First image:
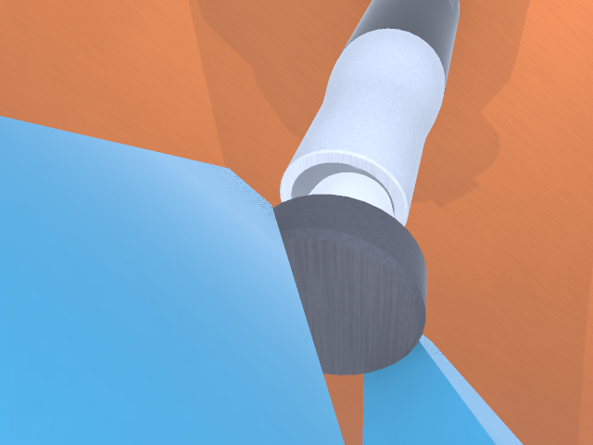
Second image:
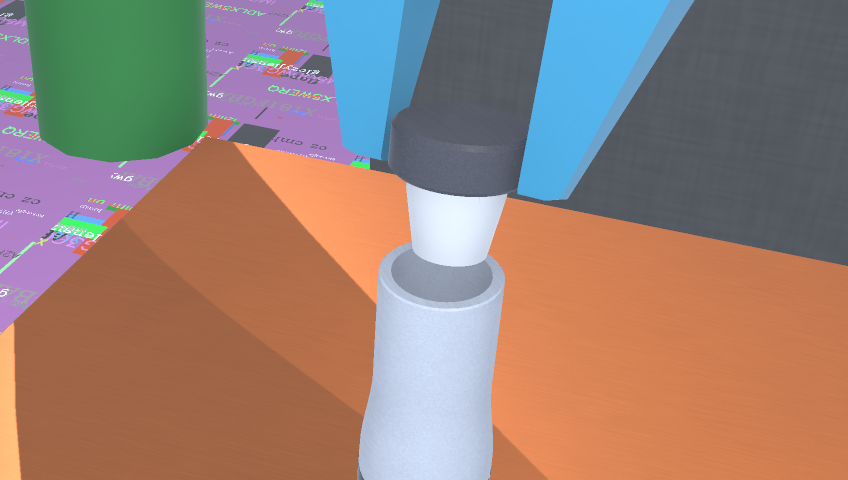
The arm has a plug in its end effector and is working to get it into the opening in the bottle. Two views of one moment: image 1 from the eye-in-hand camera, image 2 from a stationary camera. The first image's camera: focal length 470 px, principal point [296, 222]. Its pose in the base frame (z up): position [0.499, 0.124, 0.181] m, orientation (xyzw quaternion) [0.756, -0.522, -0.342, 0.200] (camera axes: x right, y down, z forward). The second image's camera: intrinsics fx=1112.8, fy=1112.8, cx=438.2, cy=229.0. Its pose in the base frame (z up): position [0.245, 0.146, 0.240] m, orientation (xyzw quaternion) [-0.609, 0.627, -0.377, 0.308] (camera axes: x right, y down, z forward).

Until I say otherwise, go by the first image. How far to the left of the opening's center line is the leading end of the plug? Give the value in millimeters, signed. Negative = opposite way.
-2
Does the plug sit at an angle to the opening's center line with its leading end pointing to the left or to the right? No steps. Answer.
Left
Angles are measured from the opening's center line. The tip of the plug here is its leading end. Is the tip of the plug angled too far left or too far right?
Too far left
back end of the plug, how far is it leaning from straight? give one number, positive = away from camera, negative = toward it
-8°
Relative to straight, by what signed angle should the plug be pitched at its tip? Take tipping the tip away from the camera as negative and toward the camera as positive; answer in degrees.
+8°
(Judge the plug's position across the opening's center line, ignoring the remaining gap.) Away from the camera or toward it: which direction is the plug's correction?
Away from the camera.
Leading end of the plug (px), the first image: [350, 208]
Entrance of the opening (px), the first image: [341, 206]
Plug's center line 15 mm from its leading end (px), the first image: [336, 258]
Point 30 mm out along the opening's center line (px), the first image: [294, 328]
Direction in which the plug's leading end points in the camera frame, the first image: [0.24, -0.57, 0.79]
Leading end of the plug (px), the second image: [449, 250]
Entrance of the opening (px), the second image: [442, 272]
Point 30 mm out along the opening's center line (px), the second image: [453, 143]
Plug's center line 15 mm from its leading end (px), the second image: [457, 183]
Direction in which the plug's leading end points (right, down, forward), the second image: [-0.10, 0.91, 0.39]
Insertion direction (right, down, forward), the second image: [-0.07, 0.85, 0.53]
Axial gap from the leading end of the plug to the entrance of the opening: 3 mm
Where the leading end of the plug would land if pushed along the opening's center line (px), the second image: [448, 263]
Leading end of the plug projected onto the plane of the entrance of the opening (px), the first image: [354, 197]
